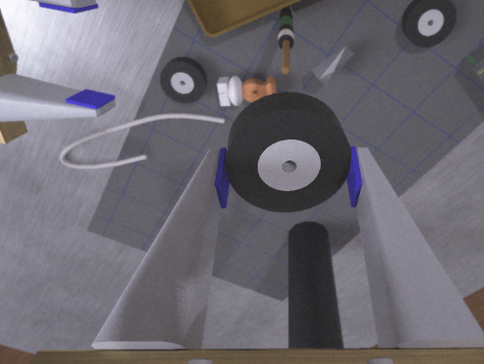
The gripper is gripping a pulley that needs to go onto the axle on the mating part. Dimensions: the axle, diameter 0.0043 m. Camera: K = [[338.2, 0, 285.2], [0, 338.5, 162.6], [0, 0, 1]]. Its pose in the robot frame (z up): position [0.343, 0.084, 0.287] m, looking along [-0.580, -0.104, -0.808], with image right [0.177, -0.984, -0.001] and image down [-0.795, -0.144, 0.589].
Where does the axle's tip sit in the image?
[286, 71]
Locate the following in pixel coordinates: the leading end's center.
[286, 144]
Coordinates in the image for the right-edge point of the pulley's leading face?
[342, 142]
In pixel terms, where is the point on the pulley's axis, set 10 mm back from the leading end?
[288, 159]
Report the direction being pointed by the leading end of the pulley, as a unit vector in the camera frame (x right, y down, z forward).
[-0.08, -0.58, 0.81]
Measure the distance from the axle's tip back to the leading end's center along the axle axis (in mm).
71.4
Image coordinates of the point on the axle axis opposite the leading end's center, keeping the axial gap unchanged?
[286, 142]
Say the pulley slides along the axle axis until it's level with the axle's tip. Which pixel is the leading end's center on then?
[286, 73]
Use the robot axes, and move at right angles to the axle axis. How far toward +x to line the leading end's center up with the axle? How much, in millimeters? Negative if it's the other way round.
1.1
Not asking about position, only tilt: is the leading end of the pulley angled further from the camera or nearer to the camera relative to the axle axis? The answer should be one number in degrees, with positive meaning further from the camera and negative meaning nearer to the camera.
1
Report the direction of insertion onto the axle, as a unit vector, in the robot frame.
[0.00, 0.00, -1.00]
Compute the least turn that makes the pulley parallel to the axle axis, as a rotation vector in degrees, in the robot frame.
[-4, -1, 0]
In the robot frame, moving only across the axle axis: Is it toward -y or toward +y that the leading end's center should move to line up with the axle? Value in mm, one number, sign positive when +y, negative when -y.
0.1
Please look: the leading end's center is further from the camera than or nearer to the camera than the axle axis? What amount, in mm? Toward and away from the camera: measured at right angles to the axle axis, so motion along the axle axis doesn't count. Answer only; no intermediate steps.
1.1 mm further
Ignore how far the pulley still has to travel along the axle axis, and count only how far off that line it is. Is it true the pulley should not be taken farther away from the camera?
Yes
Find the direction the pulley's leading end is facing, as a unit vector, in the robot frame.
[-0.02, 0.08, -1.00]
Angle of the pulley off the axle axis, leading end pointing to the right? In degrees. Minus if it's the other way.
-5
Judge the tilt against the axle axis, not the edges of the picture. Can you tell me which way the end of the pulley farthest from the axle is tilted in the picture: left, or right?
Right
